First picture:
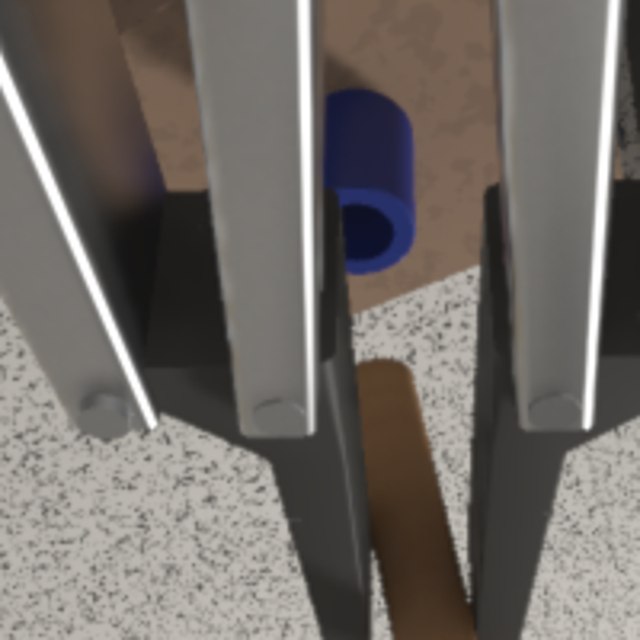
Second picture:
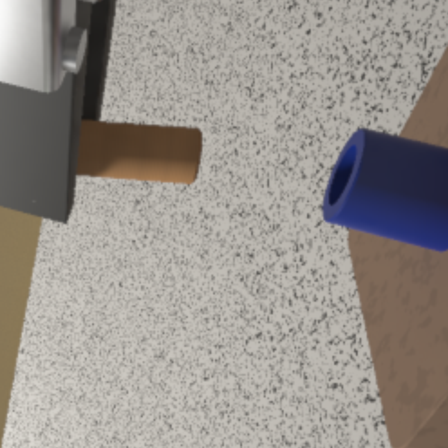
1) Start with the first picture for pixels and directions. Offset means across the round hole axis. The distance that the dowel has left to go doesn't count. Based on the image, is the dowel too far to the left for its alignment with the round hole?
No
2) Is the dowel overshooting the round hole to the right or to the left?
right
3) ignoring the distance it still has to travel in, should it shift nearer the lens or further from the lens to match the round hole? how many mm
nearer the lens, 1.4 mm
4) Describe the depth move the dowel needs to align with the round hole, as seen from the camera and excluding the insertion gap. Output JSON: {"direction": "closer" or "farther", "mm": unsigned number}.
{"direction": "closer", "mm": 1.4}
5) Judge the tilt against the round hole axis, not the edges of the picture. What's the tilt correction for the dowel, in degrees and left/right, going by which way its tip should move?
11° right
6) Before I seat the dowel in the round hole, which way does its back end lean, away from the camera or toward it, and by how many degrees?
Away from the camera, by 2 degrees.
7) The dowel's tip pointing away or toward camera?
toward
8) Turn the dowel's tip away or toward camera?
away
